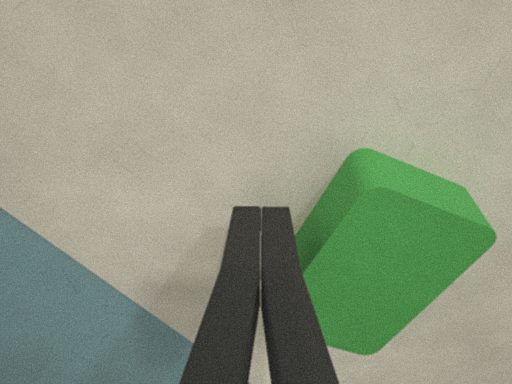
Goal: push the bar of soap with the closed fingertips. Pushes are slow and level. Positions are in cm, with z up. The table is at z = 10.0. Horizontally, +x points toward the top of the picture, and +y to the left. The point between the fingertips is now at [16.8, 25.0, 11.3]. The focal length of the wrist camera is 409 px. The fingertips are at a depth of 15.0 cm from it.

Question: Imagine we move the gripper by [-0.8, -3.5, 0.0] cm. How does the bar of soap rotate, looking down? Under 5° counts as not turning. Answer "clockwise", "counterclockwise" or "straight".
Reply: clockwise
